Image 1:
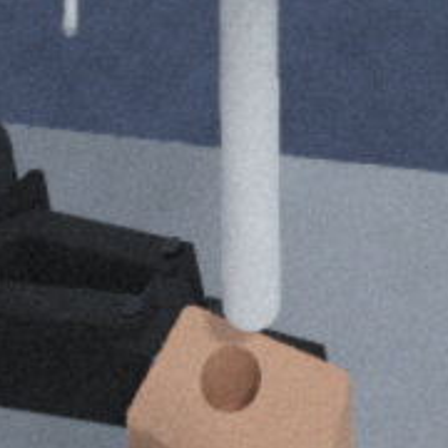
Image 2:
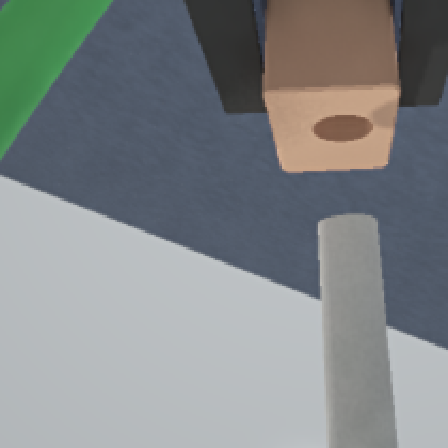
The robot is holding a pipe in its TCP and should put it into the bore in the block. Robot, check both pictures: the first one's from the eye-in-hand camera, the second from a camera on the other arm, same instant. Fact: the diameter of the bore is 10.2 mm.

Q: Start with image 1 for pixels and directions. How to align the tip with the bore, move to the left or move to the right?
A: Left
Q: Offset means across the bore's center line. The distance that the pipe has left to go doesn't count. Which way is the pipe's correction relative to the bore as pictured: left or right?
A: Left
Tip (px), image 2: x=347, y=222
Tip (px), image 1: x=251, y=301
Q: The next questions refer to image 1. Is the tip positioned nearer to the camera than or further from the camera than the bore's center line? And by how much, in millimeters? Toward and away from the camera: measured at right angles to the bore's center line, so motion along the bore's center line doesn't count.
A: Nearer, 2.1 mm
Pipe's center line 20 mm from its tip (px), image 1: x=250, y=179
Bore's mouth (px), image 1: x=230, y=377
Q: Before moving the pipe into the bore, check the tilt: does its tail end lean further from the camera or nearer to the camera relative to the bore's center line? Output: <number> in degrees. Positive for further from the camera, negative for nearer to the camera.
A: 0
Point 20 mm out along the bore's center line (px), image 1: x=224, y=257
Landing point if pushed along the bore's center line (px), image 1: x=255, y=389
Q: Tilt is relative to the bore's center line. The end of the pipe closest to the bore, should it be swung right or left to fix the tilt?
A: It should be swung right.
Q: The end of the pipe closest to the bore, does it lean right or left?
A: It leans left.
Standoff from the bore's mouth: 14.3 mm
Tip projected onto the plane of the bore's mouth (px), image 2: x=343, y=140
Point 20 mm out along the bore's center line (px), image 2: x=349, y=252
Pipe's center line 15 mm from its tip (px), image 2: x=354, y=325
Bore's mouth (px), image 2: x=342, y=128
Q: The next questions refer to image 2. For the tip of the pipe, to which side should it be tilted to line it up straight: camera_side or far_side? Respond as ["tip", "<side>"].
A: ["tip", "far_side"]
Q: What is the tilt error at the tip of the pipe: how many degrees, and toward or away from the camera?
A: 2° toward the camera
